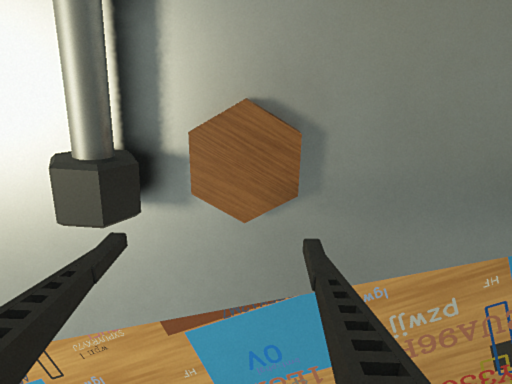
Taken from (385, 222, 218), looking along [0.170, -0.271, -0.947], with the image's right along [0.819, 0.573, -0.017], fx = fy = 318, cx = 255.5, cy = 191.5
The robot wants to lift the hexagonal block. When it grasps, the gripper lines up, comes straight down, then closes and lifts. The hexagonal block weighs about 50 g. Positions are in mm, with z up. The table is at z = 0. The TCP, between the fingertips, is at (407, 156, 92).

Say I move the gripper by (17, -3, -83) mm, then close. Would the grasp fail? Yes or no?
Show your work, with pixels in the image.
Open fingertips: (194, 200) and (304, 204)
Their height above the table: 9 mm
Way in: clear.
The fingers overlap it by 10 mm from their tips.
They meet a corner or a slope.
That's too steep for friction to hold.
Answer: Yes

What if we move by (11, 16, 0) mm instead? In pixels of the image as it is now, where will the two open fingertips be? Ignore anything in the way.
(167, 227) and (345, 232)

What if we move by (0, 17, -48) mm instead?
(174, 179) and (310, 183)

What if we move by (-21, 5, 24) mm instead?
(56, 229) and (273, 236)

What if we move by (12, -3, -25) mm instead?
(163, 234) and (310, 238)
